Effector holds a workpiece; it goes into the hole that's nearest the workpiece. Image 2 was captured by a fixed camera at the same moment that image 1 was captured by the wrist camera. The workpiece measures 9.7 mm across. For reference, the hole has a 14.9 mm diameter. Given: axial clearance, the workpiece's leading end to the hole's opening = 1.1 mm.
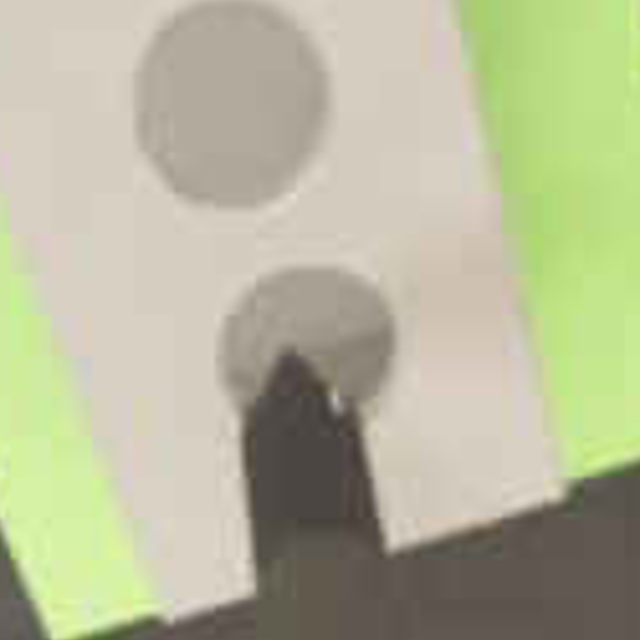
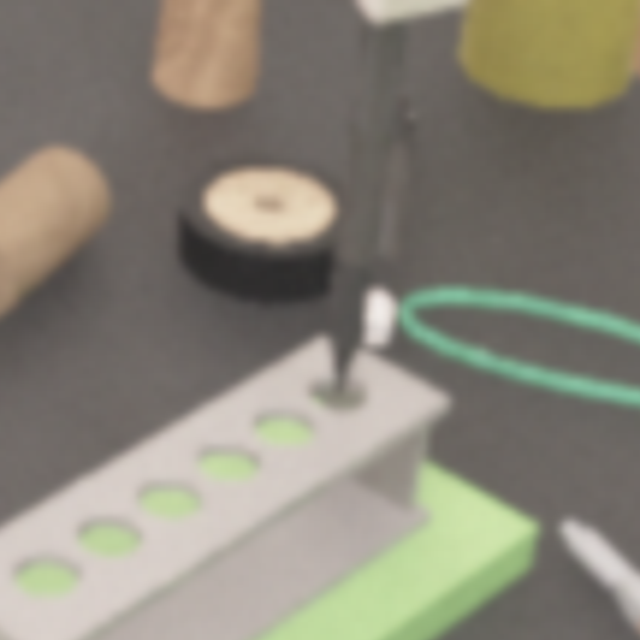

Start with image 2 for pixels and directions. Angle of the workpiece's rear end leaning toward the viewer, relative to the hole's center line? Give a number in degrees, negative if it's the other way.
0

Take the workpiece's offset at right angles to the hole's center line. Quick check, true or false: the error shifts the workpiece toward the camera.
True

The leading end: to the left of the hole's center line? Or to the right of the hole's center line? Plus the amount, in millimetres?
0.0 mm
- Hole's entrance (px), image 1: [311, 362]
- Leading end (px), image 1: [287, 349]
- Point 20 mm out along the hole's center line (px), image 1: [330, 470]
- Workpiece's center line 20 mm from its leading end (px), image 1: [304, 459]
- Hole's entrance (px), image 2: [338, 392]
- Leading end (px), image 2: [338, 394]
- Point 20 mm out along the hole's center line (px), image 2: [346, 325]
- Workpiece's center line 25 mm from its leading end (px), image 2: [349, 310]
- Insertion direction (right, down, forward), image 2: [-0.06, 0.83, 0.55]
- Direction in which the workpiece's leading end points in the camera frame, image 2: [-0.07, 0.83, 0.55]
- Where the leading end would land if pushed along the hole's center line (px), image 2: [337, 398]
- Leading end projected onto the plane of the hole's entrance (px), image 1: [286, 343]
